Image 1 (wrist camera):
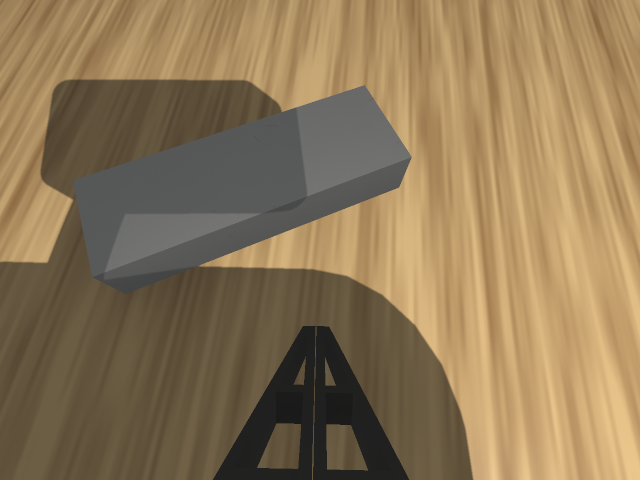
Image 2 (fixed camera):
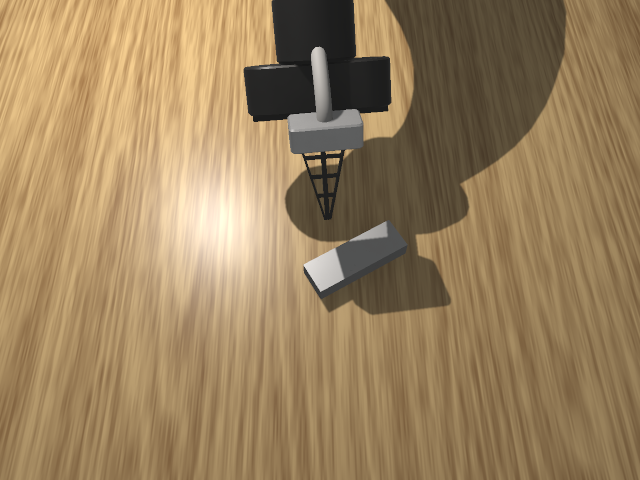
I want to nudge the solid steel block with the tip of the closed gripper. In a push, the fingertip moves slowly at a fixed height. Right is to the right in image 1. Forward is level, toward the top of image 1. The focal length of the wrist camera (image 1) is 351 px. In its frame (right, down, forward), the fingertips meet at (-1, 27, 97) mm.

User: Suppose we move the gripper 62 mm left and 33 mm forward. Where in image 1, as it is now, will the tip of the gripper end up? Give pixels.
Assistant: (117, 227)

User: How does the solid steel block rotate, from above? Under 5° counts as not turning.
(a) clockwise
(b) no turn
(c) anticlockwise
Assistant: a

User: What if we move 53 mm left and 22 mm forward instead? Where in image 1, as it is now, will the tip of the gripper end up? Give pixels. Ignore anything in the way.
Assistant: (140, 261)

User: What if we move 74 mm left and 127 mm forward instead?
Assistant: (140, 22)
